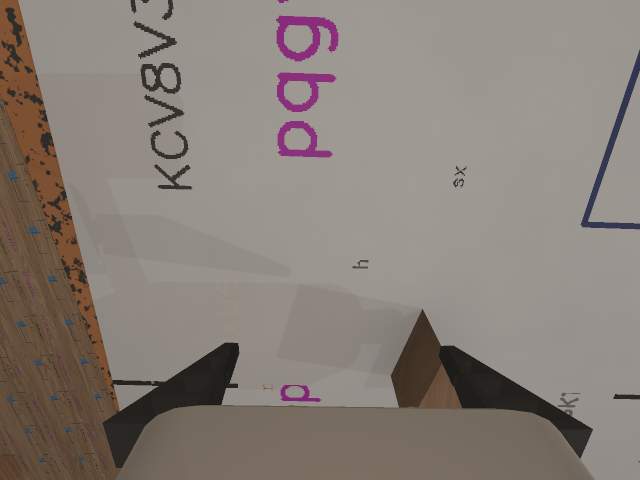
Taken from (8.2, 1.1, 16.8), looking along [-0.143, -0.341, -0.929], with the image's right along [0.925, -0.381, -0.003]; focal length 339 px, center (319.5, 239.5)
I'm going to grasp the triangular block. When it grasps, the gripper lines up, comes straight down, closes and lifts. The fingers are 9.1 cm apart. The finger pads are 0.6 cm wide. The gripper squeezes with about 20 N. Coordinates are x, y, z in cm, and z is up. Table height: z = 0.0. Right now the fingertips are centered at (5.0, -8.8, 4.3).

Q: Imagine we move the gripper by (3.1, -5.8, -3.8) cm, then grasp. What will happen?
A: It's held firmly, and lifts cleanly.
